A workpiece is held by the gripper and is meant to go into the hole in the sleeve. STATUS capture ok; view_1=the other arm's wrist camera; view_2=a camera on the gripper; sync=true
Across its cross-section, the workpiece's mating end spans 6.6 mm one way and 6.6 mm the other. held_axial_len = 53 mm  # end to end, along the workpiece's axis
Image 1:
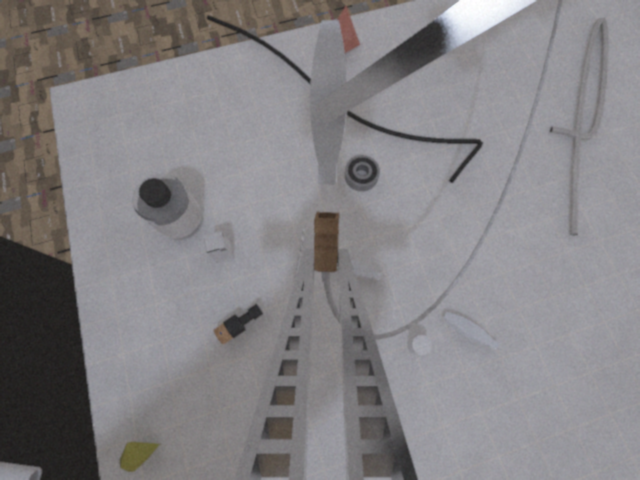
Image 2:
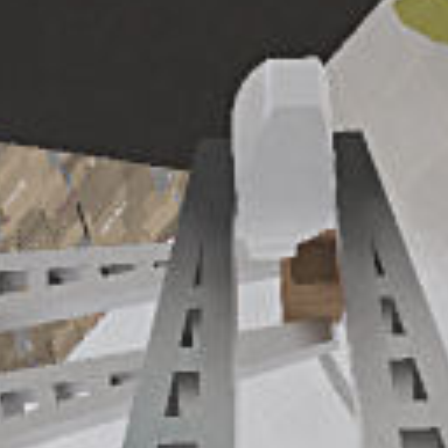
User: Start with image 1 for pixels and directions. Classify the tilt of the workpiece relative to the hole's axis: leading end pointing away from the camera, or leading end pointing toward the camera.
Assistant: toward

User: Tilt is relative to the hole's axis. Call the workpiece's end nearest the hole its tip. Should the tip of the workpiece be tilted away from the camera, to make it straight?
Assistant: Yes

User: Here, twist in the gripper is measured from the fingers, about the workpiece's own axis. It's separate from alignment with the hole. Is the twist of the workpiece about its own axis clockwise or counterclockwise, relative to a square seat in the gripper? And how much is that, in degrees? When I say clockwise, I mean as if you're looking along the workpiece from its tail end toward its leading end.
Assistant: 0 degrees

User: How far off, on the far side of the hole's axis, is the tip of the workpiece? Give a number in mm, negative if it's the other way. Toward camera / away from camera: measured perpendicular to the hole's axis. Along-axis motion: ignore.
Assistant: -7

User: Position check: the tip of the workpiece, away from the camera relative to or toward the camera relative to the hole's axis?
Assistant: toward

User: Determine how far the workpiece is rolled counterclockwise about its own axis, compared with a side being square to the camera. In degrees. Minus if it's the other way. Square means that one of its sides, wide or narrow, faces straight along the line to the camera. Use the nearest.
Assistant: -4

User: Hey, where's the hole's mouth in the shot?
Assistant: (327, 215)

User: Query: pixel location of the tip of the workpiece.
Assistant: (327, 183)

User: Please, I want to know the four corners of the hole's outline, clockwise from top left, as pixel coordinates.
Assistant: (319, 212), (336, 213), (335, 218), (317, 218)

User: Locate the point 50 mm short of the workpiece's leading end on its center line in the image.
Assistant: (330, 33)

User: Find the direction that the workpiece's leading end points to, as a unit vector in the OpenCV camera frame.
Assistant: [-0.02, 0.94, 0.34]

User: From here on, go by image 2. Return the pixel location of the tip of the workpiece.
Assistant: (270, 236)

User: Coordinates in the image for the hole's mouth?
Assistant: (314, 260)

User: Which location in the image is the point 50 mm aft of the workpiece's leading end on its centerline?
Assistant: (293, 95)

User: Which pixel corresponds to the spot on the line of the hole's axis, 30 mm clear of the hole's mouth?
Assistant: (322, 196)

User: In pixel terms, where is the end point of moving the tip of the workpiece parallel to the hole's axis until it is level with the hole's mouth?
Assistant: (269, 266)

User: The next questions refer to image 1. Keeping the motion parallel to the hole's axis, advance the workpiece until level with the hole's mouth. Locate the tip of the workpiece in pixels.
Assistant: (326, 220)

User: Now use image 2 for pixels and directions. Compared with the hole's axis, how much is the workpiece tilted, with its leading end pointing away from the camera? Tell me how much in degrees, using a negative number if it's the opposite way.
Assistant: 0
